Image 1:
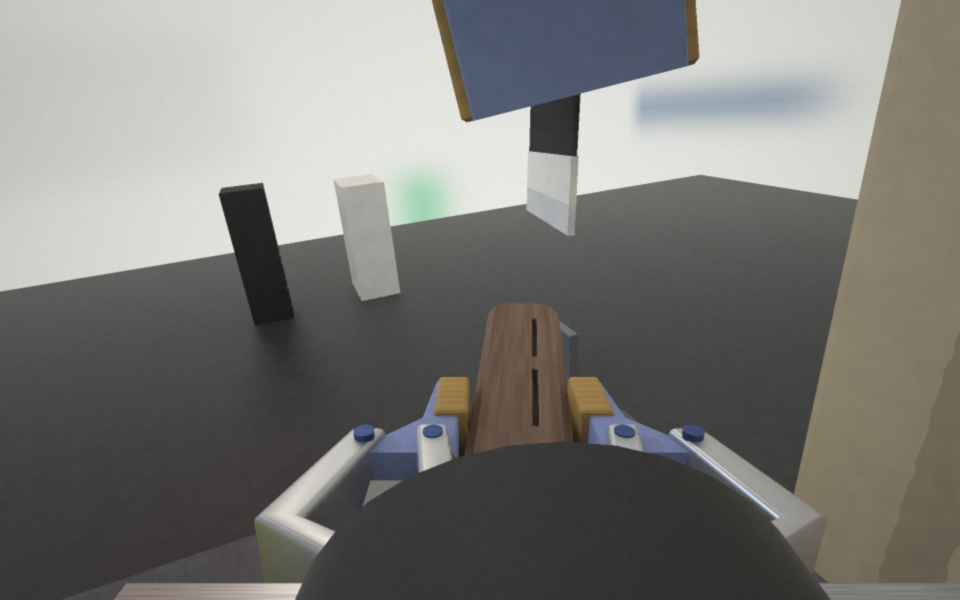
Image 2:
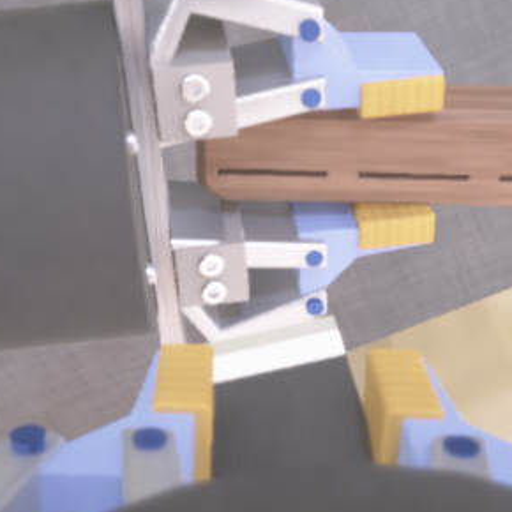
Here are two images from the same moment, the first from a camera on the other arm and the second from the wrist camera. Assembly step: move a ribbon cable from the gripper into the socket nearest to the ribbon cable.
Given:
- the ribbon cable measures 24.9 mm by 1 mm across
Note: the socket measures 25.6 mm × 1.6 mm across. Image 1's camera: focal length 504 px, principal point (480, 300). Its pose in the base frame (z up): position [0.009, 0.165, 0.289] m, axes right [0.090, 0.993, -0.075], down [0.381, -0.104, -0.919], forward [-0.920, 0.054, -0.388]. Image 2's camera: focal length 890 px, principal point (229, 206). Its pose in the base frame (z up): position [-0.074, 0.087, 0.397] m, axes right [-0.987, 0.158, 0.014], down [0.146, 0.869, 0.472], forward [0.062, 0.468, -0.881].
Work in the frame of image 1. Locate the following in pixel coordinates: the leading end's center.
(546, 220)

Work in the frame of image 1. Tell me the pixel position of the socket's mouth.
(536, 487)

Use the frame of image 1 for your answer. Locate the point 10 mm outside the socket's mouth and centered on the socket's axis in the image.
(538, 449)

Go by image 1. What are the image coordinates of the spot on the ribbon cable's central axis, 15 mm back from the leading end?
(550, 117)

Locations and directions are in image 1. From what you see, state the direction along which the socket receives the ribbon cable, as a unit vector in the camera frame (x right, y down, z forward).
[0.01, 0.91, 0.42]

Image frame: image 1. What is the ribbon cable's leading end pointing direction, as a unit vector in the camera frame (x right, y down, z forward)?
[0.00, 0.95, 0.31]

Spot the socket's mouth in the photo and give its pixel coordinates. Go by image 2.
(272, 173)

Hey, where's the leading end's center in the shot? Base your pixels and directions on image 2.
(264, 332)

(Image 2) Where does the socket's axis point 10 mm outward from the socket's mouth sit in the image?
(273, 196)

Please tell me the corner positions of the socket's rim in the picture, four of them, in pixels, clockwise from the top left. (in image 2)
(216, 169), (327, 171), (327, 178), (216, 175)

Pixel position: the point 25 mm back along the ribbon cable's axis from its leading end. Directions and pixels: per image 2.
(287, 438)

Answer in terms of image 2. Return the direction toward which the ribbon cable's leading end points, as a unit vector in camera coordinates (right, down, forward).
[-0.11, -0.53, 0.84]

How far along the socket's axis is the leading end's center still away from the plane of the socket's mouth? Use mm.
57.6 mm

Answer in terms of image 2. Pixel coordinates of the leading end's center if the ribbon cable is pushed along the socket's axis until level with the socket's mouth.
(258, 170)

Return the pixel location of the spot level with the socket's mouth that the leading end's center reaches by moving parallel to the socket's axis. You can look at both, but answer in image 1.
(533, 498)

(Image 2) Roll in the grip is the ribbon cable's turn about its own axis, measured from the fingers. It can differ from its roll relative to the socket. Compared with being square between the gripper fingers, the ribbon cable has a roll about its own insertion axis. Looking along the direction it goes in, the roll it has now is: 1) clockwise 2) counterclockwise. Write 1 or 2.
2

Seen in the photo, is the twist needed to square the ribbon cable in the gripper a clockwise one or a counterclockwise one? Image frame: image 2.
It's a clockwise twist.

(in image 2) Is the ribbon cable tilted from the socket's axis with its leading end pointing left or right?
Left

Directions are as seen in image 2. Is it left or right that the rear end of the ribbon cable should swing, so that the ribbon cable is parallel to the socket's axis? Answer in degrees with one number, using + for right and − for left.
-7

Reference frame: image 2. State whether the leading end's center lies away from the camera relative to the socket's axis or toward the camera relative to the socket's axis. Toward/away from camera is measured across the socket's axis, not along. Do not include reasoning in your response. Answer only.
Toward

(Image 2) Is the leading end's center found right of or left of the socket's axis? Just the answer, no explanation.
Left

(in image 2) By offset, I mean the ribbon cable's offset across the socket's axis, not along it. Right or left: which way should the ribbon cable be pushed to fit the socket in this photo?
It should be pushed to the right.

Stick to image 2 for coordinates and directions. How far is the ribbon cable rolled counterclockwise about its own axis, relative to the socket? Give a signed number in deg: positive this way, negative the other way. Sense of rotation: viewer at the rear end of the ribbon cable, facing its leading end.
+13

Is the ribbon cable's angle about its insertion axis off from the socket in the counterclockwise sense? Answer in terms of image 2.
Yes.

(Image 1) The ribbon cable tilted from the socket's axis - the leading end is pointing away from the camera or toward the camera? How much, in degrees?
Toward, 7 deg
